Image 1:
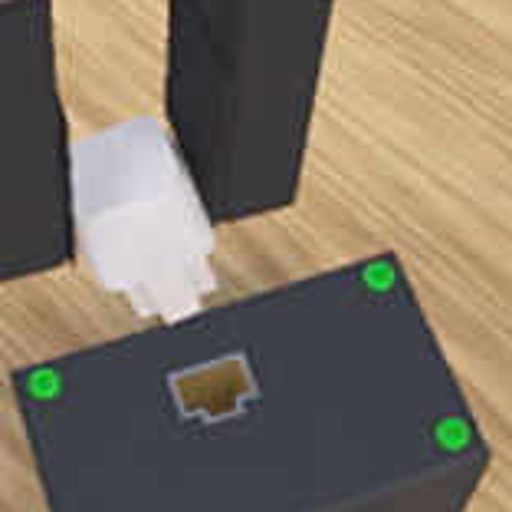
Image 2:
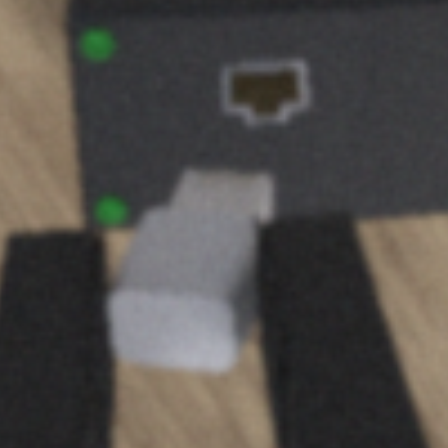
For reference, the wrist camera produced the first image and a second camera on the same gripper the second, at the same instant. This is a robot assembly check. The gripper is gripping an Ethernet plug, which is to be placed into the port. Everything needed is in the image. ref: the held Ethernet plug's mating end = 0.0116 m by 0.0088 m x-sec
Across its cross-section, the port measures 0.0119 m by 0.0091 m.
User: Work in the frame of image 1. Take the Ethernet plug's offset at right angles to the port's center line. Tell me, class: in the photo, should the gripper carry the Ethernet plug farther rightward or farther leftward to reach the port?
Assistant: It should carry it farther rightward.

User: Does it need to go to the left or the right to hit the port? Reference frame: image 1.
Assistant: right

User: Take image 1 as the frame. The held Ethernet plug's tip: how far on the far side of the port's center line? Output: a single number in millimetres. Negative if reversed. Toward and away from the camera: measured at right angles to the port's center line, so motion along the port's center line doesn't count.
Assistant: -0.9

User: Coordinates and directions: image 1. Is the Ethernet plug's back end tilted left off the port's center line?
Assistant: Yes

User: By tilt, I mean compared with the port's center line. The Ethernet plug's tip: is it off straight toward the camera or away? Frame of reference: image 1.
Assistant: Away, by 3°.

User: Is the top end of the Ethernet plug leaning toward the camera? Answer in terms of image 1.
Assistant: Yes

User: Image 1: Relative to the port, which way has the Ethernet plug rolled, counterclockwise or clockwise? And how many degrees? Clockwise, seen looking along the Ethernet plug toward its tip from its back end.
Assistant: 0 degrees

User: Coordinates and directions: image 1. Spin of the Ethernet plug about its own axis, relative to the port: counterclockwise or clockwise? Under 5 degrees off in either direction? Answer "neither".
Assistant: neither
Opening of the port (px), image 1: (212, 385)
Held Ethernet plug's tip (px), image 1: (172, 285)
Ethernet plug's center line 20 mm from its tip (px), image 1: (139, 220)
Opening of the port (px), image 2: (265, 87)
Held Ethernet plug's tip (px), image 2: (229, 192)
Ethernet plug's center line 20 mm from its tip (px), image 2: (197, 269)
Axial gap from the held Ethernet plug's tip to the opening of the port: 36.8 mm
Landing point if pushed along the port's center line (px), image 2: (231, 85)
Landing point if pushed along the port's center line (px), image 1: (181, 391)

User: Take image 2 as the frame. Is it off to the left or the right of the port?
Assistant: left

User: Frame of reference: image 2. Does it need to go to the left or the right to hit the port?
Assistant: right
